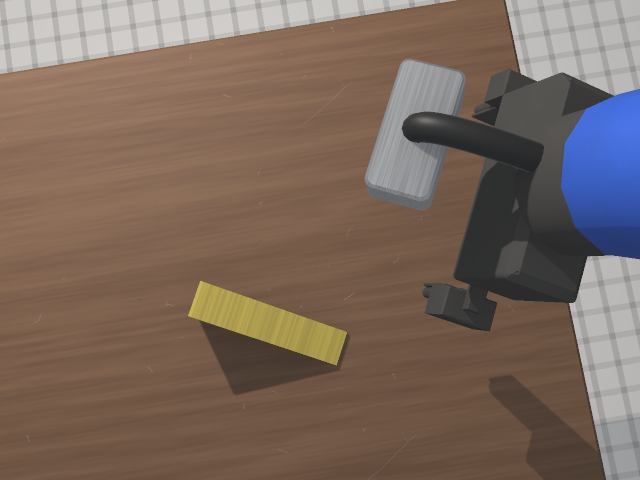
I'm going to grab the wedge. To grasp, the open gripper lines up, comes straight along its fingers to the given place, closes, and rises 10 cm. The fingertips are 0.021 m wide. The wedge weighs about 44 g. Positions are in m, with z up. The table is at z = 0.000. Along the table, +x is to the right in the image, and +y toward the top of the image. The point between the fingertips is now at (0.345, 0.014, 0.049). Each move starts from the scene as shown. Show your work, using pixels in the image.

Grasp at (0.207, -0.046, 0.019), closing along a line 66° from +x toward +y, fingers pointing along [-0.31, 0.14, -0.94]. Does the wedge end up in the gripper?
Open fingertips: (200, 384) and (271, 231)
Their height above the table: 0.019 m
Way in: clear.
The fingers overlap it by 0.016 m from their tips.
Width at the pads: 0.023 m
Once gripped, the pads press on it head-on.
Weight: about 44 g
Center of mass: (250, 318)
The pads can hold that.
Answer: Yes.

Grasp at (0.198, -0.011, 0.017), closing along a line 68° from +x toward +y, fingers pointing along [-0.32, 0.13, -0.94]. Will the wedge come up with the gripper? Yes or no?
Open fingertips: (190, 329) and (255, 177)
Their height above the table: 0.017 m
Way in: clear.
The fingers overlap it by 0.025 m from their tips.
Width at the pads: 0.026 m
Once gripped, the pads press on it head-on.
Weight: about 44 g
Center of mass: (250, 318)
The pads can hold that.
Answer: Yes
